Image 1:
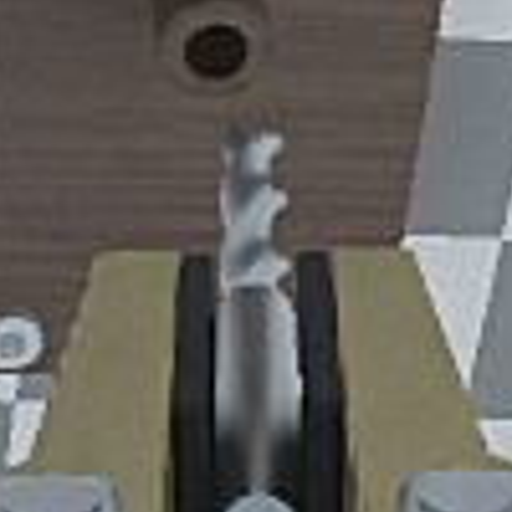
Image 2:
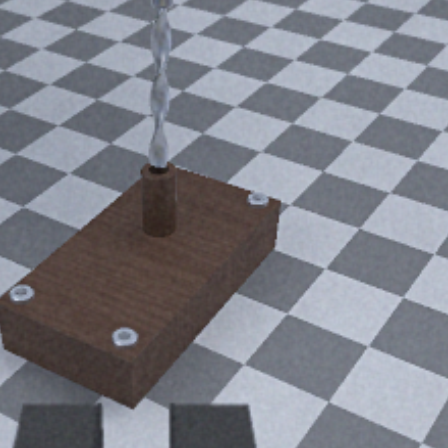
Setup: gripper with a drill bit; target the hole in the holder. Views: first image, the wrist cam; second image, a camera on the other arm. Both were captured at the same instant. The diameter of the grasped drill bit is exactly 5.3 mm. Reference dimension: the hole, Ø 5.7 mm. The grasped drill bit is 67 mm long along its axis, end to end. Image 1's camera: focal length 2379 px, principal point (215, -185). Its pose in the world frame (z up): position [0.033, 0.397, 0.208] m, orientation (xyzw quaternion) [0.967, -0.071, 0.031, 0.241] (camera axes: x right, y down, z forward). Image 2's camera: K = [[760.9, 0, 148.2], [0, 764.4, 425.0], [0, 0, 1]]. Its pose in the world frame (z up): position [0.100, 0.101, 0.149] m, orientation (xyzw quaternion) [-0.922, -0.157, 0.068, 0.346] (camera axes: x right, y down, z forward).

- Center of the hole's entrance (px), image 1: (216, 52)
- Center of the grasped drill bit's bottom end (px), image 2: (158, 165)
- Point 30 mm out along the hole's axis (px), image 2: (158, 58)

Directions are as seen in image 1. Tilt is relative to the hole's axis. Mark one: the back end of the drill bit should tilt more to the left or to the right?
right
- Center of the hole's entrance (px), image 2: (158, 169)
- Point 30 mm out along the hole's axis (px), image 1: (254, 271)
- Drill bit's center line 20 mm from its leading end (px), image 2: (160, 84)
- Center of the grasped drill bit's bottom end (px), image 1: (252, 139)
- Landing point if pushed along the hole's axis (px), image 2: (158, 181)
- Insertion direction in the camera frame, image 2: [0.02, 0.66, 0.75]
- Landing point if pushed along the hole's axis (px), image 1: (246, 107)

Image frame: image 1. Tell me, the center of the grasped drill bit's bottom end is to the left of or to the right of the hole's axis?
Right

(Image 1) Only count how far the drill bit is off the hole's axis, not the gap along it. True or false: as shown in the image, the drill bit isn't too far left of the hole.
True
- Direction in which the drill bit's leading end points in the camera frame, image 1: [0.01, -0.20, 0.98]
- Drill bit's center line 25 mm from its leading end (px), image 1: (254, 250)
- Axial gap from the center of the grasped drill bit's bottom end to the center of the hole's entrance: 4.9 mm
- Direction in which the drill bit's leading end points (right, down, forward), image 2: [-0.02, 0.85, 0.53]

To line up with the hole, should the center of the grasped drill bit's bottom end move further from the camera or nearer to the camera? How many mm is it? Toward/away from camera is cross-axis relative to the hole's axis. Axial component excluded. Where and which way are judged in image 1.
6.2 mm nearer

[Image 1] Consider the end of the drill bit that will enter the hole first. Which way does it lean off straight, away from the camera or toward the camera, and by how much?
Away from the camera, 17°

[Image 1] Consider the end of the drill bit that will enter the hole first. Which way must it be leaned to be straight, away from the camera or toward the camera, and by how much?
Toward the camera, 17°

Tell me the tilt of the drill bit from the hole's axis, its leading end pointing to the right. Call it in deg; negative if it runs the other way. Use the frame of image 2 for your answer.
-2

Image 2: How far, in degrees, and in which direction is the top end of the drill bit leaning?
2° to the right

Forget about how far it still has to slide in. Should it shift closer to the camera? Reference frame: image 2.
No

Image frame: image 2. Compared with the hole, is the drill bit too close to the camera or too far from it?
Too close
